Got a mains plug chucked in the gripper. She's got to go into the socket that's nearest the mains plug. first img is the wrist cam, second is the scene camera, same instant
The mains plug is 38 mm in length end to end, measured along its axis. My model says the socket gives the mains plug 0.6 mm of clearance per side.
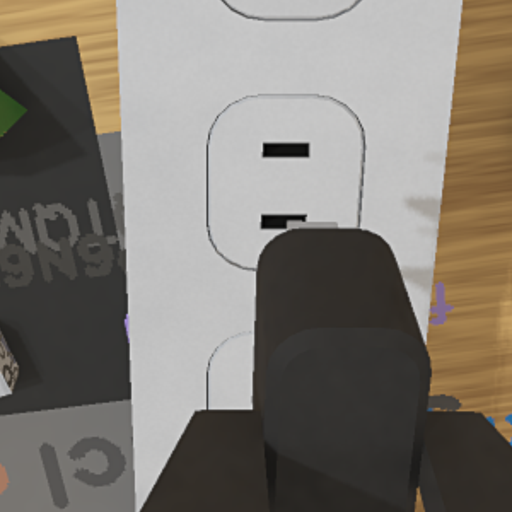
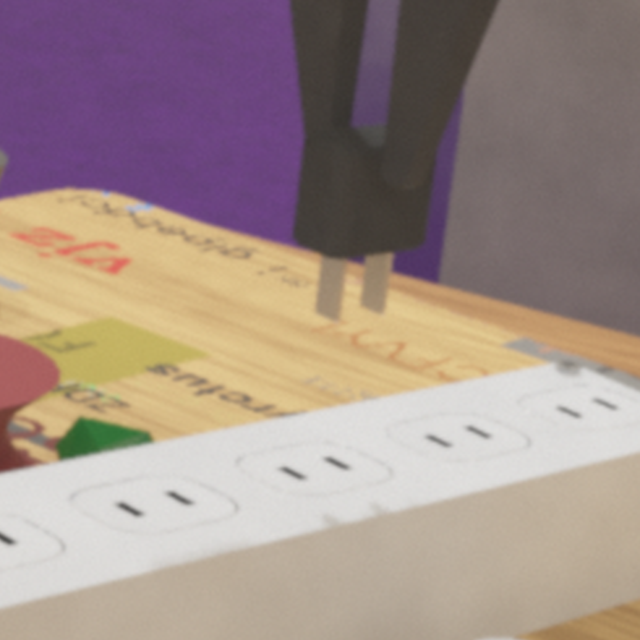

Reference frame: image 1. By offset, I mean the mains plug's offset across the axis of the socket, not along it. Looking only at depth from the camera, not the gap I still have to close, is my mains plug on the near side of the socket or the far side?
It's on the near side.
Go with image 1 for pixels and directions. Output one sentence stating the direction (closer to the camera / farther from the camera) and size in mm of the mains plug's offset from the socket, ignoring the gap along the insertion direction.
The mains plug is 3 mm closer to the camera.
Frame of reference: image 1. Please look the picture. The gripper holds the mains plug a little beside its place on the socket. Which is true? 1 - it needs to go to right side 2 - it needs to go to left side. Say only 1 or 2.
2
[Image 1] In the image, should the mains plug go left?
Yes
